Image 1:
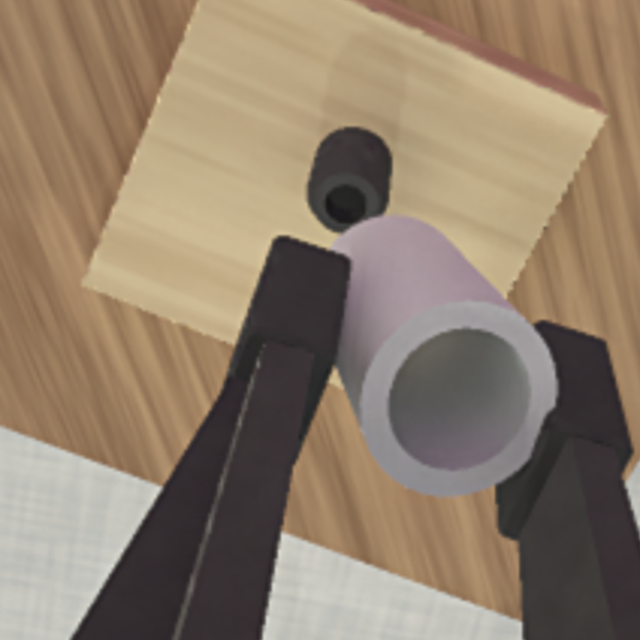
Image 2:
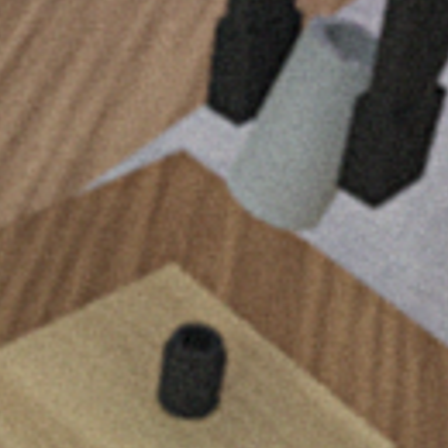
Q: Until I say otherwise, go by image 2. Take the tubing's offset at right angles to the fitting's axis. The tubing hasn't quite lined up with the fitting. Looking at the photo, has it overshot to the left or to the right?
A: It has overshot to the right.

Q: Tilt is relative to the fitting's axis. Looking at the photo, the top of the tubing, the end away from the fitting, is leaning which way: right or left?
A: right

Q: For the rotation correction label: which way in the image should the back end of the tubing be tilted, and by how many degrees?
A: Left, 16°

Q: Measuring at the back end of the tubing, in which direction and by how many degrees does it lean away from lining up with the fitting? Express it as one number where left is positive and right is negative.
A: -16°

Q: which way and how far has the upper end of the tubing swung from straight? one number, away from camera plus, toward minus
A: +7°

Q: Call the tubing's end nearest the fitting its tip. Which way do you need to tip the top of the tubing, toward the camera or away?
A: toward

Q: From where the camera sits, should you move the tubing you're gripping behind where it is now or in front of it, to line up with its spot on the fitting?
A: In front

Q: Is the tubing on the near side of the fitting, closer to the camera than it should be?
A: No

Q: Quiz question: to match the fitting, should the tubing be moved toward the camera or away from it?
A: Toward it
